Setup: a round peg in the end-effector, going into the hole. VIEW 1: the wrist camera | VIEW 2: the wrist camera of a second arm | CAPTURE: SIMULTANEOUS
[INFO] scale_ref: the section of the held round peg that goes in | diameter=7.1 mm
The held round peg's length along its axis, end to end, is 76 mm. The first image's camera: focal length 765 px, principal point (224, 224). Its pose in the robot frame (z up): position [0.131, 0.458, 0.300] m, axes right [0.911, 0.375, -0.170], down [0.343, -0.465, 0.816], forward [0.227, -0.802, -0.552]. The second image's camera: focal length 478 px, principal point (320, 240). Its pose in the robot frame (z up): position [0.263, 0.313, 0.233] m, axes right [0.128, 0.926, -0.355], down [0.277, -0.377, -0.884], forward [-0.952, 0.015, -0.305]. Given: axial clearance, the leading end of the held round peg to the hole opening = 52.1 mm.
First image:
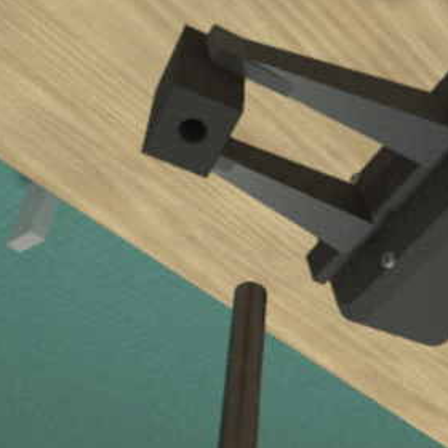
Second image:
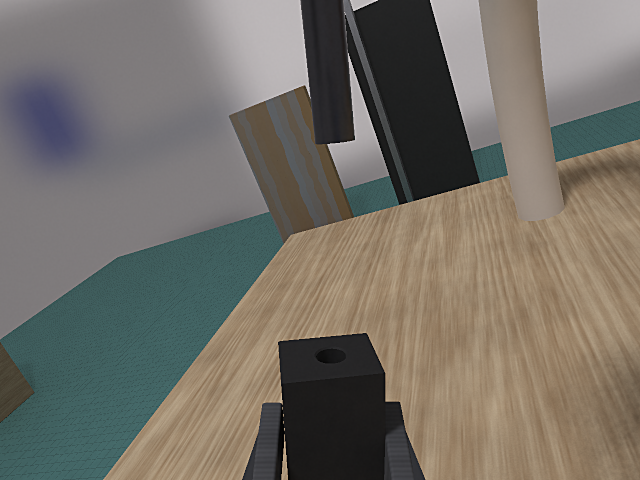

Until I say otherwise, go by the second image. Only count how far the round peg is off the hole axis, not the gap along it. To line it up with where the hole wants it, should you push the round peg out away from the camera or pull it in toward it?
Push out
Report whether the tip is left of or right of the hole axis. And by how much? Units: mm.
right, 2.3 mm
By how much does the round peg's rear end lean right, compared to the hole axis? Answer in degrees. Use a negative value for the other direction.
-4
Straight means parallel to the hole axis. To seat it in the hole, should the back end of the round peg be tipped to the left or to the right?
right
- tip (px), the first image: (250, 293)
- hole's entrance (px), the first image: (192, 131)
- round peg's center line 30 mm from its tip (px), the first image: (240, 413)
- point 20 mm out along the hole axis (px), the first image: (186, 175)
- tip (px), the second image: (335, 141)
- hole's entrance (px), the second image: (331, 354)
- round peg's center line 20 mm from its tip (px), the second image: (323, 18)
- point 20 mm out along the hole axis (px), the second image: (328, 277)
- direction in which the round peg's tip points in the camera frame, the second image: [0.10, 0.96, 0.27]
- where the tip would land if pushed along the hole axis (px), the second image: (342, 397)
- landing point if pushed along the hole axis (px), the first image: (253, 156)
